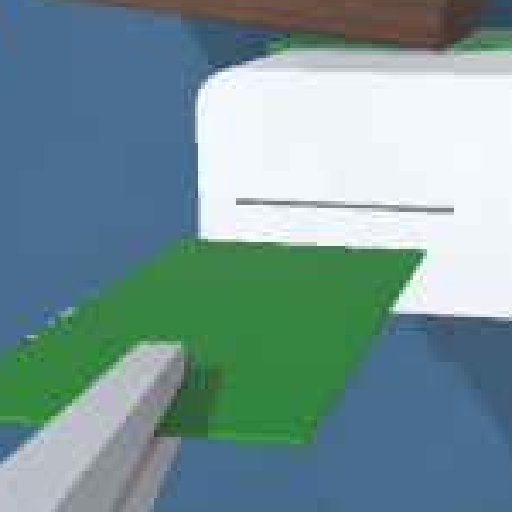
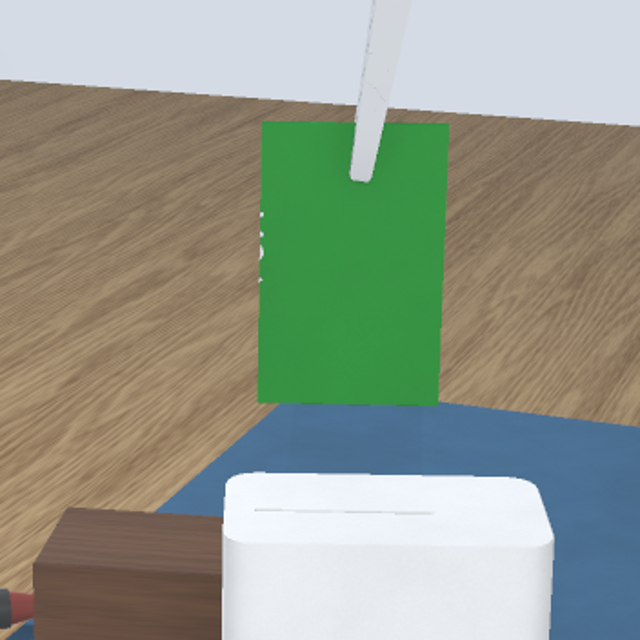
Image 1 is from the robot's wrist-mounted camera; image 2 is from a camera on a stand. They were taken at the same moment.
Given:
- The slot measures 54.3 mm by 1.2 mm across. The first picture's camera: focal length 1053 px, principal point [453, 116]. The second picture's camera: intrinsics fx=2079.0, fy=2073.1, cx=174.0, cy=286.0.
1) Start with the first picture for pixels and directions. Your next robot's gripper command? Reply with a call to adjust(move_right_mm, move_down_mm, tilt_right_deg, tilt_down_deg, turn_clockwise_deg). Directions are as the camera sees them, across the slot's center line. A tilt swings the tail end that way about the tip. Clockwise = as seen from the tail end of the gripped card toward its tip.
adjust(0.0, 0.0, 0, 0, 0)
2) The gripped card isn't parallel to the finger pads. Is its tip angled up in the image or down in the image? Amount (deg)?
0°
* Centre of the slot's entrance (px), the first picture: [342, 206]
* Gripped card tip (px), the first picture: [299, 245]
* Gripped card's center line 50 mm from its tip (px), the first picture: [208, 330]
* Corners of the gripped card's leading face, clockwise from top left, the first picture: [184, 238], [419, 249], [419, 253], [184, 242]
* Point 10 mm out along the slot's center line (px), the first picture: [331, 217]
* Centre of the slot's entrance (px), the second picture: [344, 511]
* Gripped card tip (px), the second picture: [347, 404]
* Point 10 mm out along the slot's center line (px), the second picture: [345, 480]
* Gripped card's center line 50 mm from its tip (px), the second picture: [351, 243]
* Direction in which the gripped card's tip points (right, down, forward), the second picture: [0.00, 0.96, 0.26]
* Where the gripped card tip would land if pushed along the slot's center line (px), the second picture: [344, 511]
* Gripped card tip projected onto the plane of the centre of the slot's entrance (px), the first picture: [342, 206]
